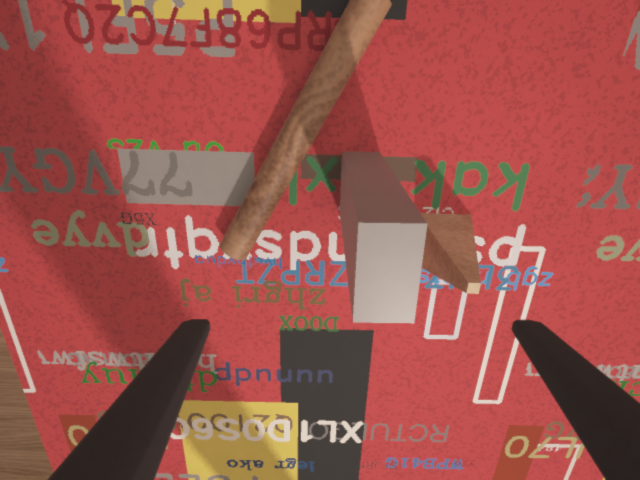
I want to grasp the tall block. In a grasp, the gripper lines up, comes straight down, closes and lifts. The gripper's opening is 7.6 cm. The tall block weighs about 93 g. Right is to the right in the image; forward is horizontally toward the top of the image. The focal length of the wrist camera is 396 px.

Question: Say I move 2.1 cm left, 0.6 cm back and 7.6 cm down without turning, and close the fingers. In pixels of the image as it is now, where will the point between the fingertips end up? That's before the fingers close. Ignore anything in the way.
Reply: [295, 230]

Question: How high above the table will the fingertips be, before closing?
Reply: 7.8 cm

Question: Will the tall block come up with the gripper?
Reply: No

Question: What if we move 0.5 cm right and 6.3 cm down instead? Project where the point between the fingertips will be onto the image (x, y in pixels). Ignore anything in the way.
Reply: [360, 229]

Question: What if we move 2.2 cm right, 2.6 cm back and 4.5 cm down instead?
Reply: [404, 310]
